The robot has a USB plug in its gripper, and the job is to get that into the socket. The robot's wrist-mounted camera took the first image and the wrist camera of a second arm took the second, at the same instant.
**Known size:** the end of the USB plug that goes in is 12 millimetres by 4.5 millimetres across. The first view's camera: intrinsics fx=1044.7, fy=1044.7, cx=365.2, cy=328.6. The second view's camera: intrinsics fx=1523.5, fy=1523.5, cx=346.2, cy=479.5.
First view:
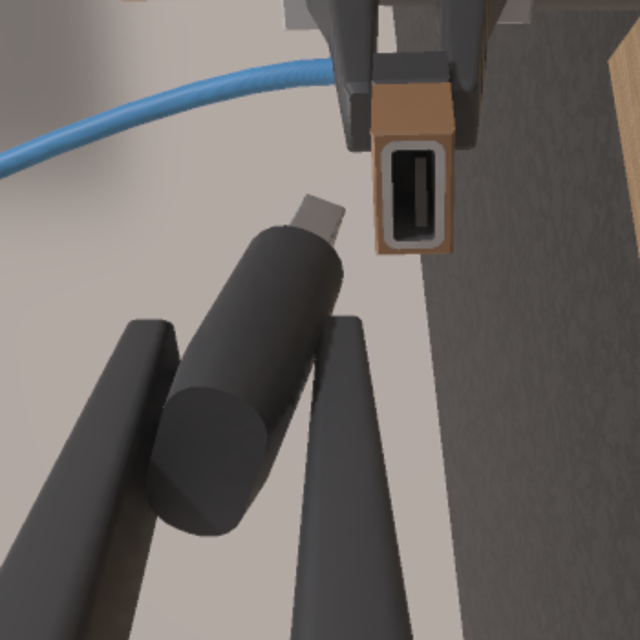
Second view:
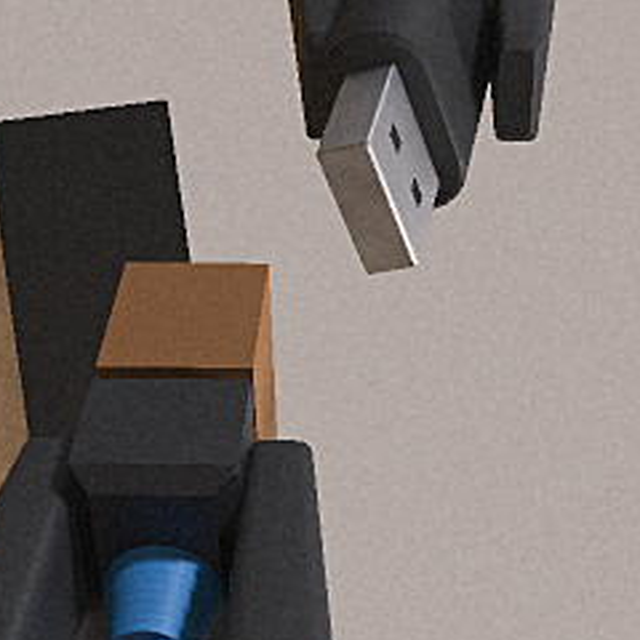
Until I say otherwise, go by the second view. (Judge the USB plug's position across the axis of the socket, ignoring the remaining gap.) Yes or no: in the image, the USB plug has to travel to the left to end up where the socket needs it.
Yes
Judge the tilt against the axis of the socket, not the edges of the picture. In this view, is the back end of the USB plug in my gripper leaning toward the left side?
No
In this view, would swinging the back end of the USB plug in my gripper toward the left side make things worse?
No
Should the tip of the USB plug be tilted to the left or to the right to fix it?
The tip should be tilted to the right.
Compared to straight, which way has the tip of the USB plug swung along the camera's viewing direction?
Away from the camera
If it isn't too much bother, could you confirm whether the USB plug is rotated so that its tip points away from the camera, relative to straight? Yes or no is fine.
Yes
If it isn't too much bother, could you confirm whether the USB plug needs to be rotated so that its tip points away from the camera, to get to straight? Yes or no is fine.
No
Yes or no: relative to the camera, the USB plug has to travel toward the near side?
No
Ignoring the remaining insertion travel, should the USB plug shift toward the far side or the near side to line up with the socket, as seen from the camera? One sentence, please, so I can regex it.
It should shift toward the far side.
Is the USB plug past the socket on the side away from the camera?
No
